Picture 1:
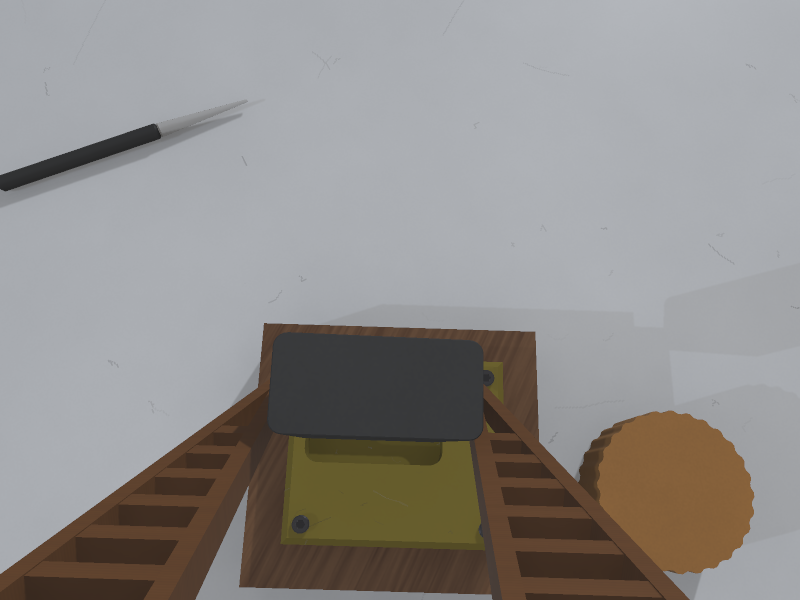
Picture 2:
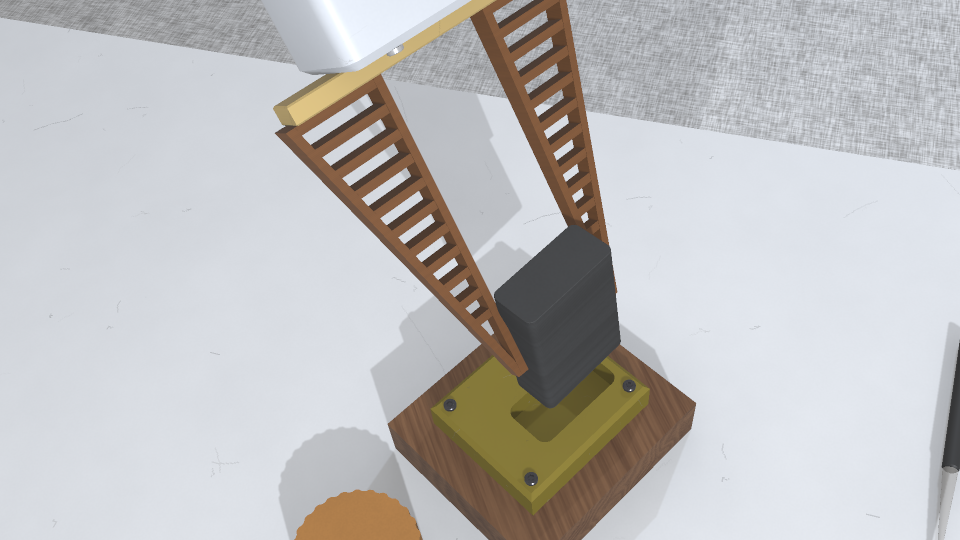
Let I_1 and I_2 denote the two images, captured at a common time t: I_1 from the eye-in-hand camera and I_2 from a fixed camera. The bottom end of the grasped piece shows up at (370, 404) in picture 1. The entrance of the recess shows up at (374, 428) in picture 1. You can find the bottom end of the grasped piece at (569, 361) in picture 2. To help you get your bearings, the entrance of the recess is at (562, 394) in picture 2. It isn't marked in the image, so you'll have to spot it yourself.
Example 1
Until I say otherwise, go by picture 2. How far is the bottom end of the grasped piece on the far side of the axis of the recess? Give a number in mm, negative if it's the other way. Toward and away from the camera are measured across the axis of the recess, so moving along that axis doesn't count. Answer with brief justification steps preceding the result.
Bottom at (569, 361), recess at (562, 394)
Gap along the axis ≈ 26.5 mm
Pushed straight in, it lands at (570, 398)
Its miss has a component of 4.3 px towards the camera
Scale that way ≈ 2.36 px/mm
Offset = 4.3 / 2.36 = 1.8 mm
=> -1.8

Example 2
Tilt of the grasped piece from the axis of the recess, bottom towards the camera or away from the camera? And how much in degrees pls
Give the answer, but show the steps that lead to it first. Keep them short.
If it were straight, the grasped piece would be seen about 31° from end-on
It's seen about 32° from end-on
Its upper end leans 32 - 31 = 1° away from the camera, so its bottom points towards the camera
=> towards, 1°

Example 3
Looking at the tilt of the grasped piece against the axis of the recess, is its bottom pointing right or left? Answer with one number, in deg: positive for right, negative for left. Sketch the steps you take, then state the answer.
Bottom at (569, 361)
50 mm back along its center line: (553, 276)
If it were straight, that would be at (568, 276)
The difference has a component of 14.9 px left
At about 3.25 px/mm, that's 14.9 / 3.25 = 4.6 mm
Its upper end leans asin(4.6 / 50) = 5° that way, so its bottom points right
=> 5

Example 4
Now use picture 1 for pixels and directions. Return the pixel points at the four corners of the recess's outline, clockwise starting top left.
(308, 391), (442, 395), (442, 465), (303, 461)

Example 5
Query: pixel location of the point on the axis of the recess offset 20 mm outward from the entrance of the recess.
(372, 420)

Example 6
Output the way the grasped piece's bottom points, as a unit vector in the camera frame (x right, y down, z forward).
[-0.07, 0.22, 0.97]

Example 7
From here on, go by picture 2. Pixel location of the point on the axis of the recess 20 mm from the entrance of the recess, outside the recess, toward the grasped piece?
(562, 366)

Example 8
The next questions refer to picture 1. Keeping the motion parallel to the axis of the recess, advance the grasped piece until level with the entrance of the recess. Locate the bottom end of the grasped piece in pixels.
(372, 416)
